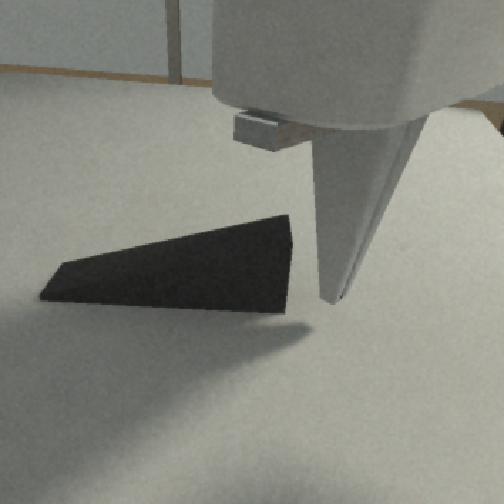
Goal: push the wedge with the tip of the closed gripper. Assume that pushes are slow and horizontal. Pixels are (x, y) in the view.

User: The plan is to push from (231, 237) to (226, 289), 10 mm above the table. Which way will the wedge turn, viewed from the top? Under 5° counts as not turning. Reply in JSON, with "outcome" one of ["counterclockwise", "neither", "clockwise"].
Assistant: {"outcome": "clockwise"}
